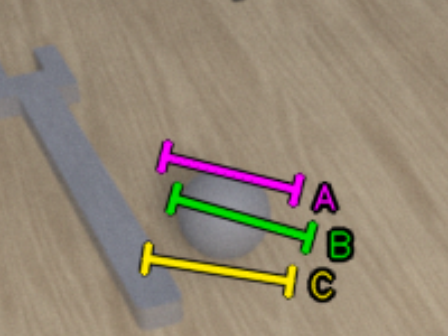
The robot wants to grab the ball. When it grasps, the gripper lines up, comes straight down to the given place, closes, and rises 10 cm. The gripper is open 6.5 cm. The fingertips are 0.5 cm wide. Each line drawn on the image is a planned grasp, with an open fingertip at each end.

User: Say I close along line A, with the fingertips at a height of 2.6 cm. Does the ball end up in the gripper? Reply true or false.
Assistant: false
